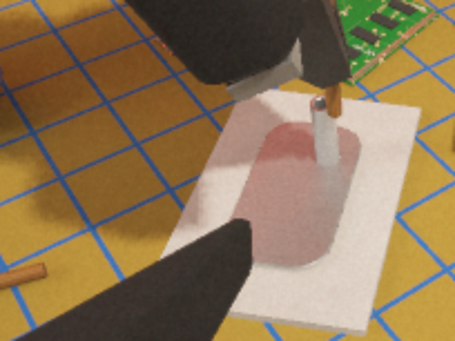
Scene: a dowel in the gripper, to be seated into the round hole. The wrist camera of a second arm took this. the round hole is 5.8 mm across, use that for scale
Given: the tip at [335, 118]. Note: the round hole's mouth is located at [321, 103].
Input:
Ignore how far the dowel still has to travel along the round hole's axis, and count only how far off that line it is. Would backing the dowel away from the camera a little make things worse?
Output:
No
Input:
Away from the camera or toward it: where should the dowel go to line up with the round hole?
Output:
Away from it
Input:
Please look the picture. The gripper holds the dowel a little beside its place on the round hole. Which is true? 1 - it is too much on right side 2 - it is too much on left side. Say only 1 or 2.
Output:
1
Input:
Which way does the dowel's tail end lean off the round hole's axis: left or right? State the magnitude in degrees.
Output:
0 deg
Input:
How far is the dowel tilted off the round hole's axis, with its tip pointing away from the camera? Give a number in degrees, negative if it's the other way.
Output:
3
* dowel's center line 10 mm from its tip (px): [333, 98]
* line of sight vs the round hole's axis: 48 deg
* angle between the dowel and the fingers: 23 deg
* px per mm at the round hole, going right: 2.8
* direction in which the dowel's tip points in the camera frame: [-0.03, 0.64, 0.77]
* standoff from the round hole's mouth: 3.1 mm
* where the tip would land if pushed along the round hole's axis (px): [336, 124]
